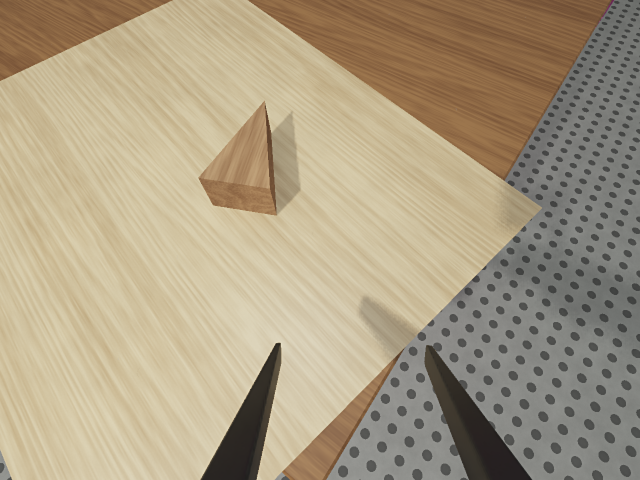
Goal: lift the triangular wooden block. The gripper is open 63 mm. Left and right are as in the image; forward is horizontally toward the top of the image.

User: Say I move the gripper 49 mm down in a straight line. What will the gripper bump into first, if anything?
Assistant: Nothing
